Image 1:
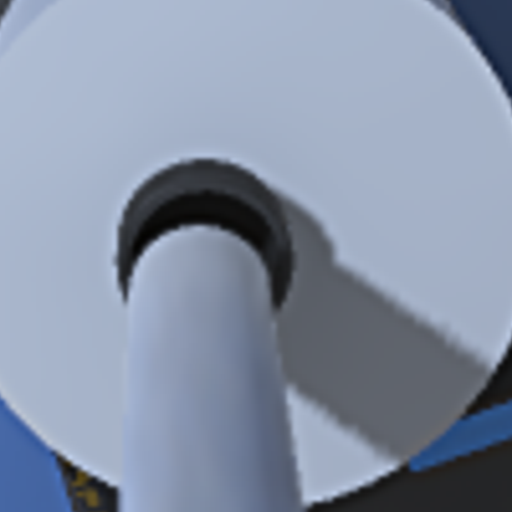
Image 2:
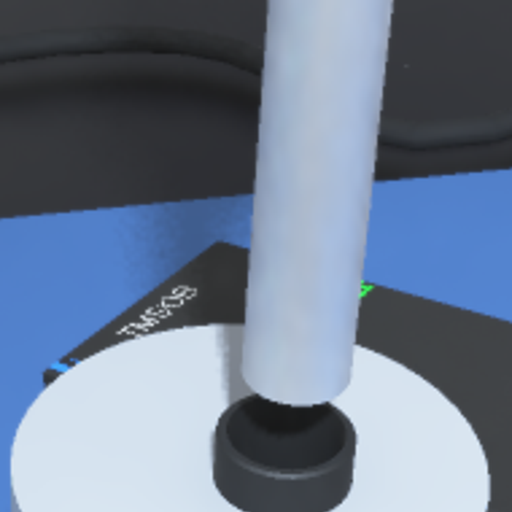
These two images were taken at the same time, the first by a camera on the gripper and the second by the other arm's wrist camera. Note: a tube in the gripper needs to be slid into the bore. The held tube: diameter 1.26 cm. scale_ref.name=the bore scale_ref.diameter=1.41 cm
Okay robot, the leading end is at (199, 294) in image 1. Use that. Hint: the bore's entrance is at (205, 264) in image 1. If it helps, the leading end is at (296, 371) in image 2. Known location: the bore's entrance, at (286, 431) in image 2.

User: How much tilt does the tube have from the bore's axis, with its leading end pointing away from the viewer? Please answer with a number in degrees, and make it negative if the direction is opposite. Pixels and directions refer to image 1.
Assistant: 0.0

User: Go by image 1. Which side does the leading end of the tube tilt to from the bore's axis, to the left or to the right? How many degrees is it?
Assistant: 0.0°

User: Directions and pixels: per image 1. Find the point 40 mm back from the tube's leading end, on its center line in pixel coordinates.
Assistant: (208, 458)

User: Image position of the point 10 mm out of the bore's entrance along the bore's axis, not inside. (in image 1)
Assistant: (207, 296)

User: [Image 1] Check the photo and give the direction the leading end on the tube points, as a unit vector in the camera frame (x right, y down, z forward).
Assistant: [-0.03, -0.14, 0.99]

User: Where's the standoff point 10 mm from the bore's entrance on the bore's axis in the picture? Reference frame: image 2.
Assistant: (292, 364)

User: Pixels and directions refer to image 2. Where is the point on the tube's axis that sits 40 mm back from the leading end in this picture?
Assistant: (324, 69)

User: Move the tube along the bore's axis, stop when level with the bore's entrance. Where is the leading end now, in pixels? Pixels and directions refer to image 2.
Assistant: (290, 434)

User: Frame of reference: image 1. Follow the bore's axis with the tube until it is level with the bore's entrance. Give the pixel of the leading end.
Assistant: (197, 264)

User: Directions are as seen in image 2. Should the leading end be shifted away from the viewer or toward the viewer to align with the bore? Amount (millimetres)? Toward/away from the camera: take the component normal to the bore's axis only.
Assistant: 0 mm

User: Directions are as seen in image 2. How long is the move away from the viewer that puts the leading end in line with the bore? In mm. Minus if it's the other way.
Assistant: 0
